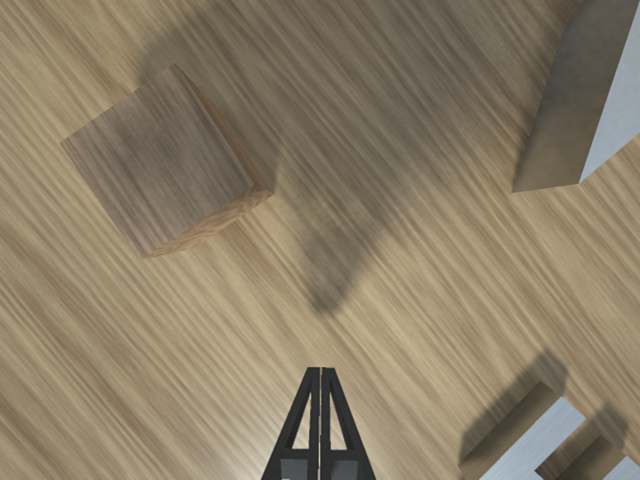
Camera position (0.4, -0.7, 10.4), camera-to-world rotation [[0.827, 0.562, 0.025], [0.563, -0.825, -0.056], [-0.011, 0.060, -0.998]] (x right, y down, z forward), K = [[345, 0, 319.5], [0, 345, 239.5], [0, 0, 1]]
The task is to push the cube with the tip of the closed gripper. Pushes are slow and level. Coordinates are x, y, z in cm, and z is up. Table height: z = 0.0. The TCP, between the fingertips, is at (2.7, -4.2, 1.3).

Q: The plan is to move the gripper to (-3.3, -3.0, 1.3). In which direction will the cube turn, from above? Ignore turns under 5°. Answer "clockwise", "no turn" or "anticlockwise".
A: clockwise

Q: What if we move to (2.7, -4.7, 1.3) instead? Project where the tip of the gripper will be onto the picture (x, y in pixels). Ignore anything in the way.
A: (311, 386)

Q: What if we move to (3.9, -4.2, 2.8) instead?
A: (362, 429)

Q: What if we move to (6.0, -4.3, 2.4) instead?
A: (432, 470)

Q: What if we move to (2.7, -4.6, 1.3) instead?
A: (312, 384)
